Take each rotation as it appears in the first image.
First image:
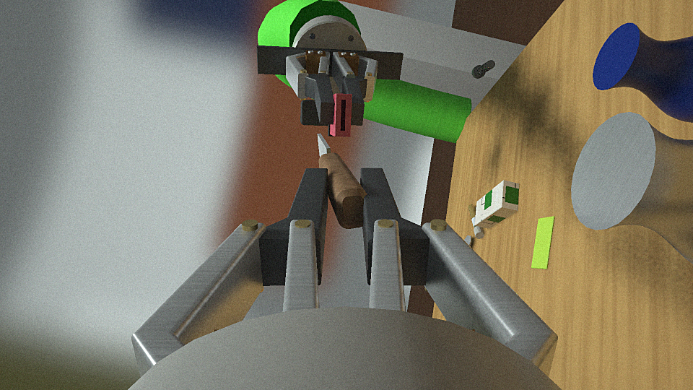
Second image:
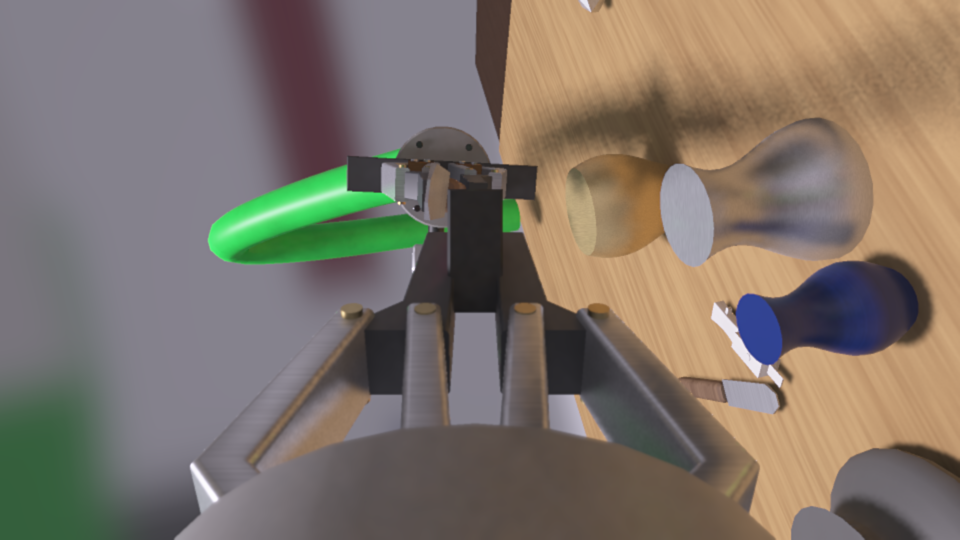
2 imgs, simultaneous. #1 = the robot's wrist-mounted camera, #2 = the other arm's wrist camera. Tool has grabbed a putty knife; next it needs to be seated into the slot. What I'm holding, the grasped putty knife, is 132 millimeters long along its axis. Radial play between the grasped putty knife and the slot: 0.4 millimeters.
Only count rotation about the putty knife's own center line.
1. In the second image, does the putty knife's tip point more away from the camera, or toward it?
Toward
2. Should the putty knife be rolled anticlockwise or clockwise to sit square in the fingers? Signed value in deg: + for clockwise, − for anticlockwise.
+5
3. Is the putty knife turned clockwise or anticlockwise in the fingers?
Anticlockwise
